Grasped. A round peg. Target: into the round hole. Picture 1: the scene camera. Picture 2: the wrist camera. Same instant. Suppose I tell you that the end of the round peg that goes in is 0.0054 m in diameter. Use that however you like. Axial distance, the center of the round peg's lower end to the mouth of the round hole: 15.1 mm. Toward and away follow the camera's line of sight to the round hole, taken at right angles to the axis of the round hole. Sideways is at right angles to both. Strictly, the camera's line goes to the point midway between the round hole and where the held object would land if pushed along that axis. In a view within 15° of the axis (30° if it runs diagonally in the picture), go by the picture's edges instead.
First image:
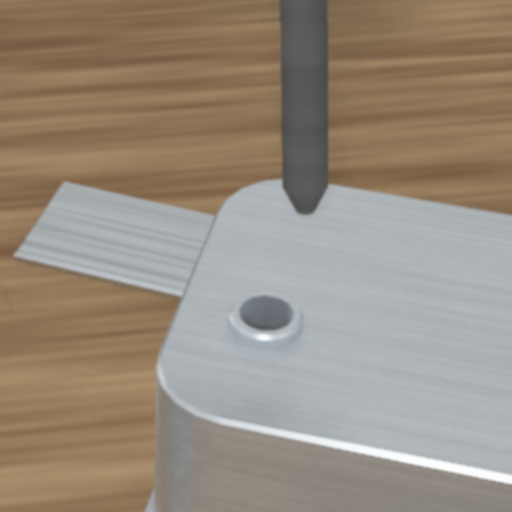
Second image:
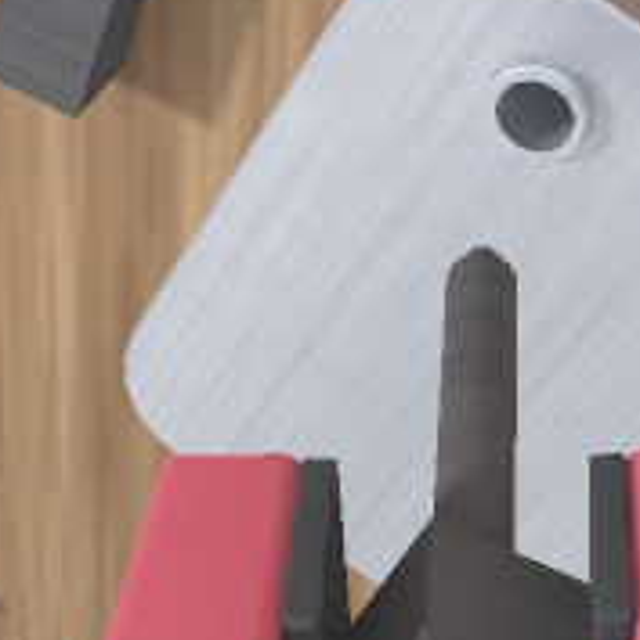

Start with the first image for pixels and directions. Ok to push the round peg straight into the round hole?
Not yet. Swing the round peg's tail end 5 deg right and 15 deg towards the camera, pivoting on its tip. Move the round peg 3.8 mm left and 1.5 mm towards the camera. Then push it straight in.
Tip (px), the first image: (305, 211)
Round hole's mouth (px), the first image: (266, 313)
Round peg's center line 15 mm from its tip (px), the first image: (304, 92)
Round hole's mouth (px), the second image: (535, 116)
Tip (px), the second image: (482, 257)
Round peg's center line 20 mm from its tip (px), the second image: (477, 422)
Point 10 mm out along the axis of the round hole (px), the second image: (500, 178)
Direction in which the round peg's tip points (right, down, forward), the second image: [-0.02, -0.54, 0.84]
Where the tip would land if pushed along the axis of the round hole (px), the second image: (535, 159)
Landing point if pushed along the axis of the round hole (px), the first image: (297, 307)
